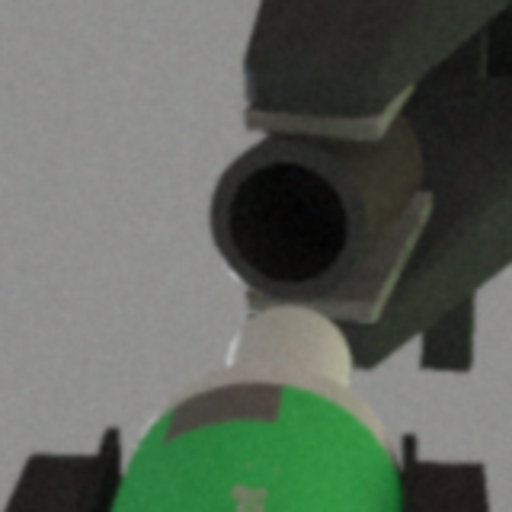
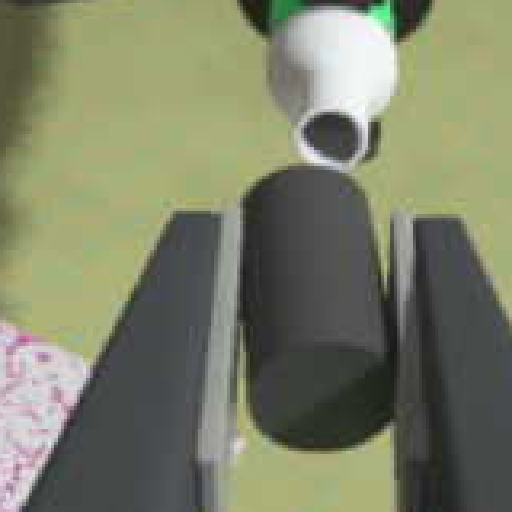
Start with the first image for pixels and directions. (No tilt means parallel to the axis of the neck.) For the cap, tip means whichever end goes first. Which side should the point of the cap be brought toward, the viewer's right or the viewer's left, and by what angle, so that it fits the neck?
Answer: The viewer's right, 10°

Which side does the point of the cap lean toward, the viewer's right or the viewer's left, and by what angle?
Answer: The viewer's left, 10°

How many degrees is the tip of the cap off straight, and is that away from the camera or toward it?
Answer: 3°, toward the camera

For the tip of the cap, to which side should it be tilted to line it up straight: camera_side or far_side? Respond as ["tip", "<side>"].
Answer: ["tip", "far_side"]

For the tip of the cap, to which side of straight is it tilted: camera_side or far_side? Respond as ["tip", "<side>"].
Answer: ["tip", "camera_side"]

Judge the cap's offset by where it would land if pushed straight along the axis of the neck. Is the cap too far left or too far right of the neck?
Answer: left

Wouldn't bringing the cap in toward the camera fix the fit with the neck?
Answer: No

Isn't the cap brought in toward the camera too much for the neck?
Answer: Yes
